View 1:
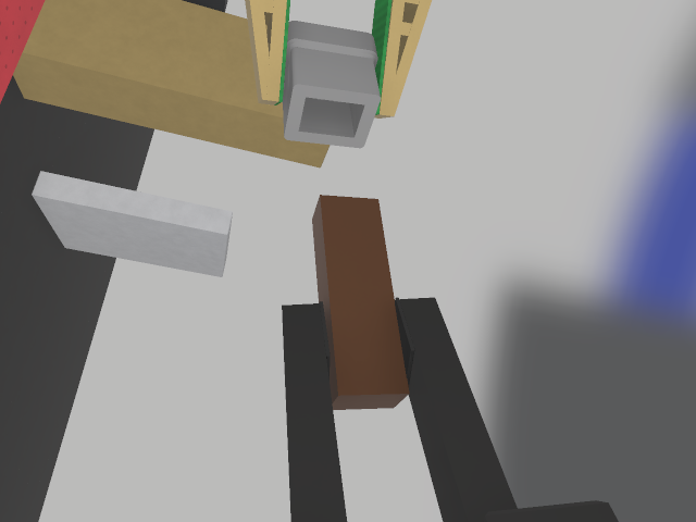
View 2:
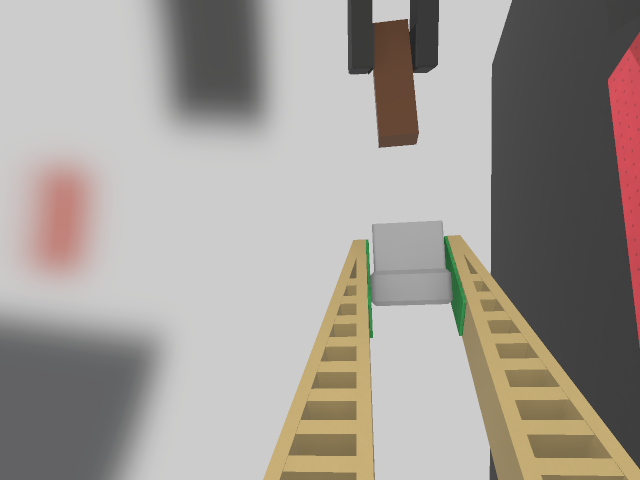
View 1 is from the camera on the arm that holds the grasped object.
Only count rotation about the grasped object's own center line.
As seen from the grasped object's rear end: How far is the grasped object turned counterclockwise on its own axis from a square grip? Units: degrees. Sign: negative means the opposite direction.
-9
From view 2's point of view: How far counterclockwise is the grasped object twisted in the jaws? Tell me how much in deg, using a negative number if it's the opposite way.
9
